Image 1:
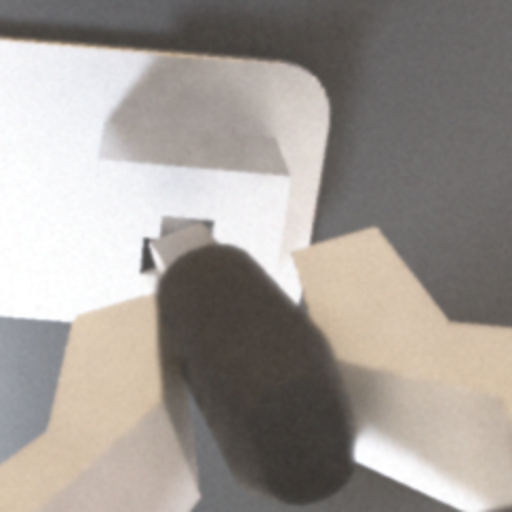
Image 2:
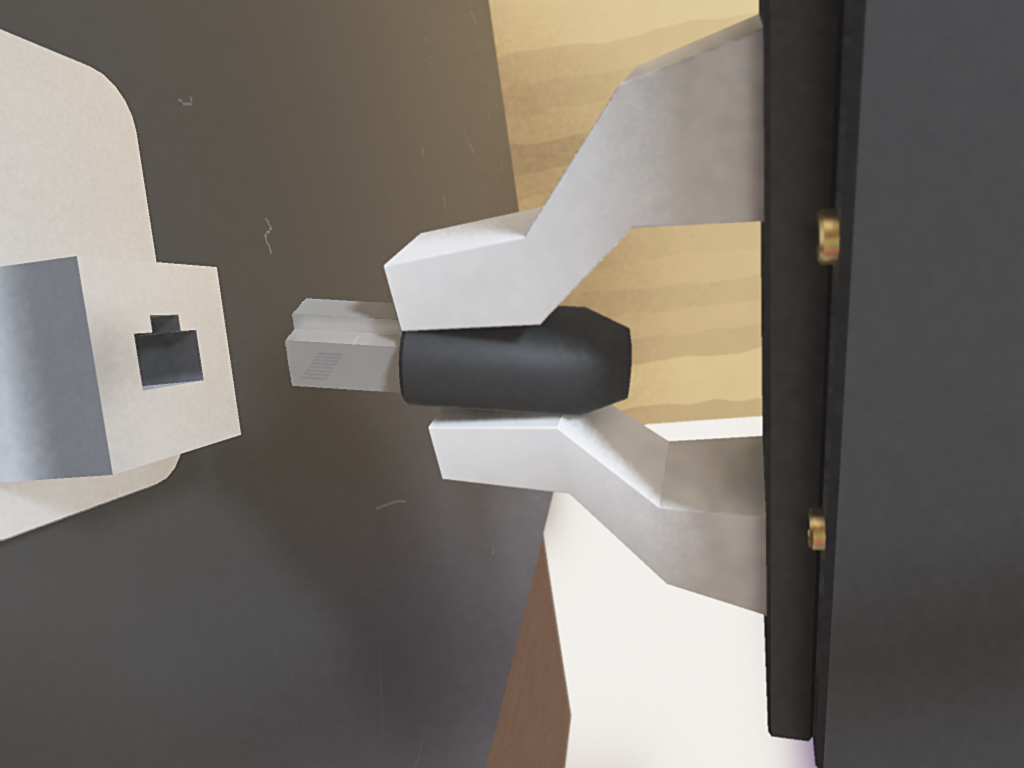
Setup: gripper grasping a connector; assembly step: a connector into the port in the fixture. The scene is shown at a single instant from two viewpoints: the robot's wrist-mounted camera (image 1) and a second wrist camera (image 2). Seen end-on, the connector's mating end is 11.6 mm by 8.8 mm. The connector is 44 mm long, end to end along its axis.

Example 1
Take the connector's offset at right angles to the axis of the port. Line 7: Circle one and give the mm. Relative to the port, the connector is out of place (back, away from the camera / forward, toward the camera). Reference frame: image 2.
Back, away from the camera, 5.0 mm
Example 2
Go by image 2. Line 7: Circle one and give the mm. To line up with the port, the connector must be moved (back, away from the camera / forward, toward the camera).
Forward, toward the camera, 5.0 mm
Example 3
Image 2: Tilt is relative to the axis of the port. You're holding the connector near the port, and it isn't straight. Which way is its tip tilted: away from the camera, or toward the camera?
toward
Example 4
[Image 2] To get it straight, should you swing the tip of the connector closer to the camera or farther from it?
farther
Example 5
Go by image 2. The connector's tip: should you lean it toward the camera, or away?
away
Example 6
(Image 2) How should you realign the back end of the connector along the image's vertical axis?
Tilt it up
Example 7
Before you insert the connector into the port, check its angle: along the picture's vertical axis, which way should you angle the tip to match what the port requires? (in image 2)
Down
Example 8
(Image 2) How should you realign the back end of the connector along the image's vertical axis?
Tilt it up
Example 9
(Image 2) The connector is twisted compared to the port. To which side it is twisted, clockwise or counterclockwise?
Counterclockwise
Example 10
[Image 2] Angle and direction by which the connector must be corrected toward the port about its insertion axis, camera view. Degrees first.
23.2° clockwise
